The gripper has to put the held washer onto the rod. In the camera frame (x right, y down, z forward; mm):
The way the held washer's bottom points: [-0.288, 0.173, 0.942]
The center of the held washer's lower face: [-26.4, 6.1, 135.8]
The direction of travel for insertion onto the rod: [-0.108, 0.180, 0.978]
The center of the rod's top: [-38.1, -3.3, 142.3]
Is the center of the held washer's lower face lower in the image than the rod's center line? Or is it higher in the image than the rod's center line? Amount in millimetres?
Lower, 10.4 mm

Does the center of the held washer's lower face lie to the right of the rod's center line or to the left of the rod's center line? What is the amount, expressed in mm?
Right, 11.1 mm

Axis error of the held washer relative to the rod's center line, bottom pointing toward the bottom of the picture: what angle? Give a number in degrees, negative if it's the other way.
0

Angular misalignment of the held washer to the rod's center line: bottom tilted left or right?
Left
